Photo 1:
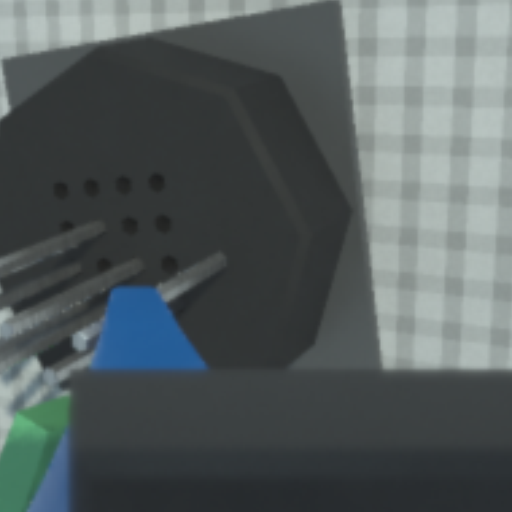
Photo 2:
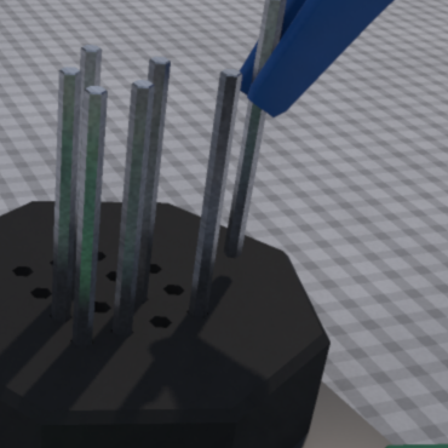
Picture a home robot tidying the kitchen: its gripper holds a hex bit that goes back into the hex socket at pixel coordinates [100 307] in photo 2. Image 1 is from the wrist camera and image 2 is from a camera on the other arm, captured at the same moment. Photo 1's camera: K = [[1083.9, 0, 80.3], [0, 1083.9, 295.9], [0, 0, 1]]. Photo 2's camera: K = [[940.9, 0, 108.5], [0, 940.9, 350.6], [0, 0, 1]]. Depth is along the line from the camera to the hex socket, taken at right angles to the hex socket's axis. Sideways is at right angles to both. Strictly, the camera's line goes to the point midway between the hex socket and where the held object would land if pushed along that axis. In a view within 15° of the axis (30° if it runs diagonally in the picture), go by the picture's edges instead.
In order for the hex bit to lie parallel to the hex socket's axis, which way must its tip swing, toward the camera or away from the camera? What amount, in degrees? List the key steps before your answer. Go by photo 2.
Tip at (232, 254)
30 mm back along its center line: (261, 82)
If it were straight, that would be at (259, 81)
The difference has a component of 1.1 px toward the camera
At about 2.28 px/mm, that's 1.1 / 2.28 = 0.5 mm
Its back end leans asin(0.5 / 30) = 1° that way, so its tip points away from the camera
Answer: 1 degree toward
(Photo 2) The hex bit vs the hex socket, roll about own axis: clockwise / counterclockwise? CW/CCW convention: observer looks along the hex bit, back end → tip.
clockwise
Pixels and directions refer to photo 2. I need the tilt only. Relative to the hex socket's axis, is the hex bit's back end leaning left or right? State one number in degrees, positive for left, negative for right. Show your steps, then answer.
Tip at (232, 254)
30 mm back along its center line: (261, 82)
If it were straight, that would be at (259, 81)
The difference has a component of 2.1 px right
At about 6.67 px/mm, that's 2.1 / 6.67 = 0.3 mm
Its back end leans asin(0.3 / 30) = 1° that way, so its tip points left
Answer: -1
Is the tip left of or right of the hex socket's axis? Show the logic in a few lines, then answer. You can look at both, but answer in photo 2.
Tip at (232, 254), hex socket at (100, 307)
Gap along the axis ≈ 3.5 mm
Pushed straight in, it lands at (229, 272)
Its miss has a component of 124.2 px right
Scale that way ≈ 6.05 px/mm
Offset = 124.2 / 6.05 = 20.5 mm
Answer: right
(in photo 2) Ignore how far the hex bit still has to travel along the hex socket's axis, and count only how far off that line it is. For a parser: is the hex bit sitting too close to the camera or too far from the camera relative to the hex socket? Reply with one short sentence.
It is too far from the camera.
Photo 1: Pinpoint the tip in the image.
(219, 260)
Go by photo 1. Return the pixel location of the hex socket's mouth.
(104, 267)
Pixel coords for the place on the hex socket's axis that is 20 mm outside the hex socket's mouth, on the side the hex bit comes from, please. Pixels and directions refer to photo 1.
(41, 296)
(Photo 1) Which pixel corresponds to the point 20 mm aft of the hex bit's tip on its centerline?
(161, 294)
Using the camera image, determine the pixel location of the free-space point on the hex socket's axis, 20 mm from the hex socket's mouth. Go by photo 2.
(107, 193)
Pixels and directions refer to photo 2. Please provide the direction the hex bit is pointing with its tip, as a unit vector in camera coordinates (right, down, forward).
[-0.07, 0.80, 0.60]
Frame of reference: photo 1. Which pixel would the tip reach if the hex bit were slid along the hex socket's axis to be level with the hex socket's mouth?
(228, 255)
